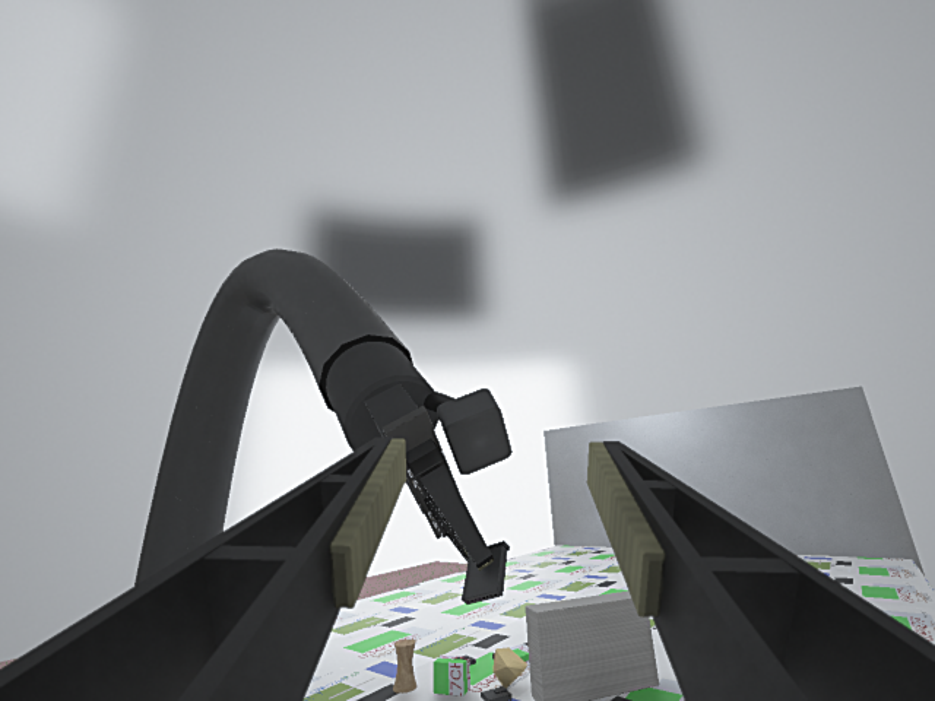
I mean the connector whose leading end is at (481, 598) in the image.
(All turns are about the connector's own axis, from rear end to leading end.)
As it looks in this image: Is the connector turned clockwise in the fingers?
No

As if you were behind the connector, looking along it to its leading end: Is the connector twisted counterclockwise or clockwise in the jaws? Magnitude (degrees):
22.6° clockwise

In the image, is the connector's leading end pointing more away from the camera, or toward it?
Toward
